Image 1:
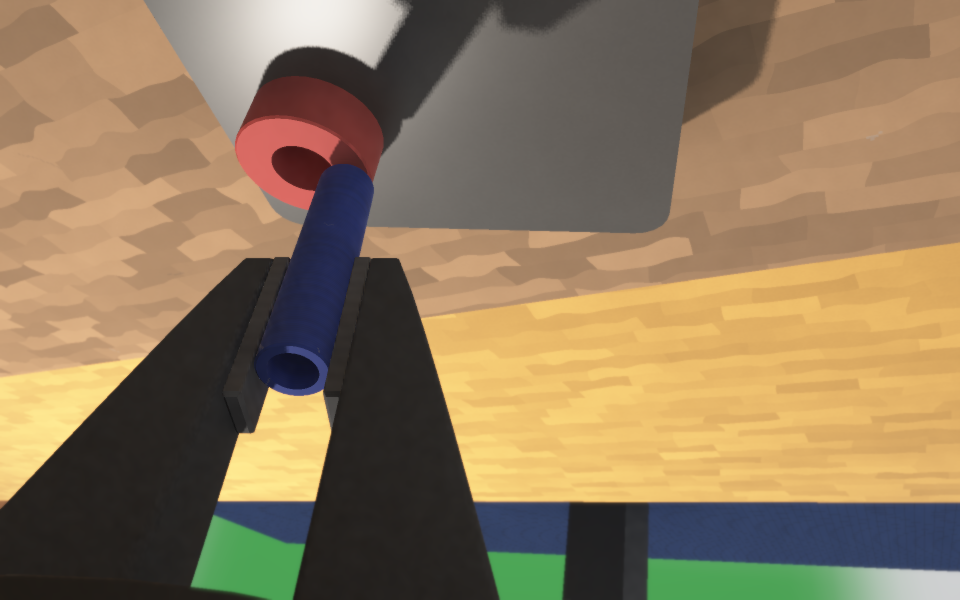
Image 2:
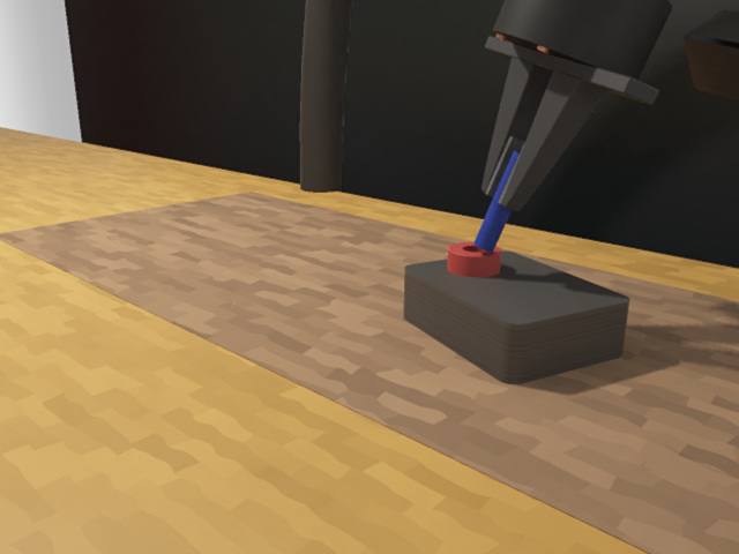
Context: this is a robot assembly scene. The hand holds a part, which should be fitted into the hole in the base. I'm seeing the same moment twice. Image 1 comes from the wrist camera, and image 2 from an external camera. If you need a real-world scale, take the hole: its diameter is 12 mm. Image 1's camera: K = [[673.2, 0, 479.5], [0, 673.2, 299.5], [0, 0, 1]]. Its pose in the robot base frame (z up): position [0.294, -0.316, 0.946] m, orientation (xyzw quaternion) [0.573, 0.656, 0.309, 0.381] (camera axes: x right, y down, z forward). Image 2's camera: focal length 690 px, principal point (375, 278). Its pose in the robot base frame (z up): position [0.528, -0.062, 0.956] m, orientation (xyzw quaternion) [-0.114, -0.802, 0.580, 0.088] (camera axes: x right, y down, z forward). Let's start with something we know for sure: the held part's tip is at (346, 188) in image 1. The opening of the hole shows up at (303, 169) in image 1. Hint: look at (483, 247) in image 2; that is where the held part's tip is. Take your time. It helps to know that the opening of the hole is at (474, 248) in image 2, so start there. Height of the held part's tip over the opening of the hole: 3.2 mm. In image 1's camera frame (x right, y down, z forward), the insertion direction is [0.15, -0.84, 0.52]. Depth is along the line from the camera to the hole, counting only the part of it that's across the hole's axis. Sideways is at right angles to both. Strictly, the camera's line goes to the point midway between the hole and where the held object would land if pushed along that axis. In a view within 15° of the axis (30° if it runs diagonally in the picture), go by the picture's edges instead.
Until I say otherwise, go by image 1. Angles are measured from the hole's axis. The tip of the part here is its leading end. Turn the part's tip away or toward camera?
toward
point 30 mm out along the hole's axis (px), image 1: (251, 305)
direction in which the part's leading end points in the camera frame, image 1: [0.00, -0.64, 0.76]
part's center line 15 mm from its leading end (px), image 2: (496, 218)
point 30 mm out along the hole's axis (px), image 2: (478, 187)
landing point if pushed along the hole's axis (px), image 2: (483, 253)
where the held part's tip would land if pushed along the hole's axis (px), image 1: (350, 175)
